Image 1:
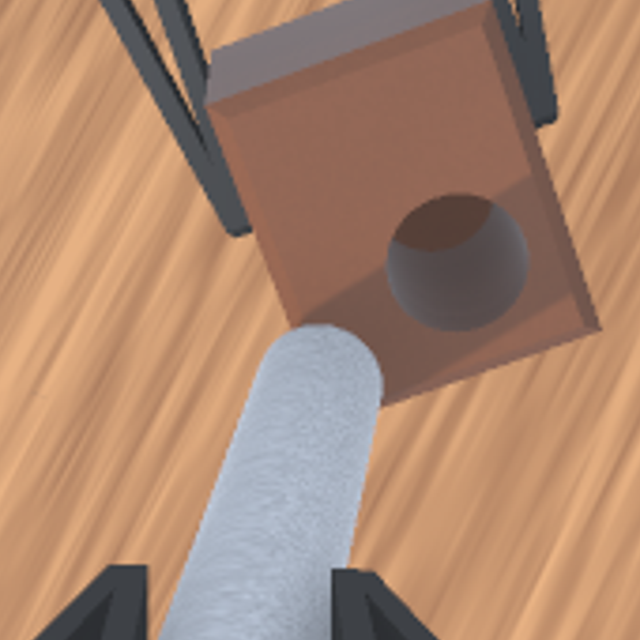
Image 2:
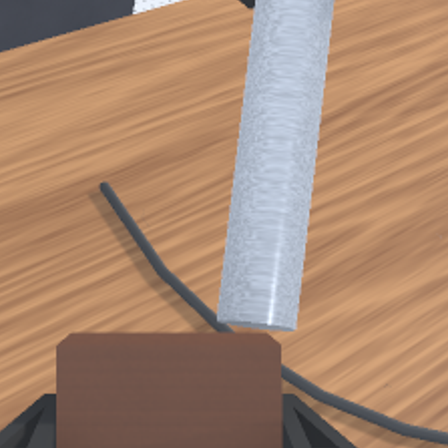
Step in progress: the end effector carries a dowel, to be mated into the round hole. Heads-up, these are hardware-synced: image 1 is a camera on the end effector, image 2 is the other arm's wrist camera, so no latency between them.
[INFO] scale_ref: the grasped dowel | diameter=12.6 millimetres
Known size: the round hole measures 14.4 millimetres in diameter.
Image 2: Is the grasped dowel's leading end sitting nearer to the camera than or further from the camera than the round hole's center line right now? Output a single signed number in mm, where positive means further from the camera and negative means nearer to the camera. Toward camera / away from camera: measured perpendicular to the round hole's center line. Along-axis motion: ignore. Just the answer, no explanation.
6.6
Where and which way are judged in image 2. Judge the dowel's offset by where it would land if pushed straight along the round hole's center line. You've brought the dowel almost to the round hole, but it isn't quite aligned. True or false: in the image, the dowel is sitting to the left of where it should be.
False
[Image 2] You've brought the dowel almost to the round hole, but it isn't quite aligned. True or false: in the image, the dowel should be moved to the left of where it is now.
True
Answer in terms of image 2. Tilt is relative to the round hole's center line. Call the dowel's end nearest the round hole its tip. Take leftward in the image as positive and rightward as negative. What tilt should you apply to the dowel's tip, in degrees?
-7°
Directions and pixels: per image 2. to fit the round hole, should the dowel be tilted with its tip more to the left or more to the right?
right
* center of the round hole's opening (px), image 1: (457, 263)
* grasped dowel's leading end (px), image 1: (319, 384)
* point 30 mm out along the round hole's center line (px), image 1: (487, 351)
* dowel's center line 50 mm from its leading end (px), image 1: (260, 593)
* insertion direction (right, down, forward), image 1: [-0.01, -0.32, 0.95]
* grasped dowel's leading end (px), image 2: (255, 325)
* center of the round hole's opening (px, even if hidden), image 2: (147, 344)
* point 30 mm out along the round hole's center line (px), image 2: (148, 151)
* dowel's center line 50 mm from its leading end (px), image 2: (292, 19)
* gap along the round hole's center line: 3.4 mm
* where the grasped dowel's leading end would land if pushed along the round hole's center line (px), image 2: (256, 346)
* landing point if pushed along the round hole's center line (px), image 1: (318, 374)
